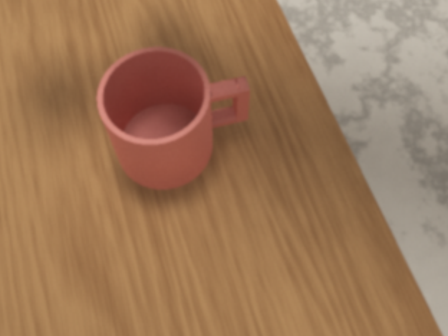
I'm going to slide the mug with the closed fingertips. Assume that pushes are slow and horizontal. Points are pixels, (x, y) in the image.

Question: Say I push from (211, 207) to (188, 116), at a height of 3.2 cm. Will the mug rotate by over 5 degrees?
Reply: Yes.
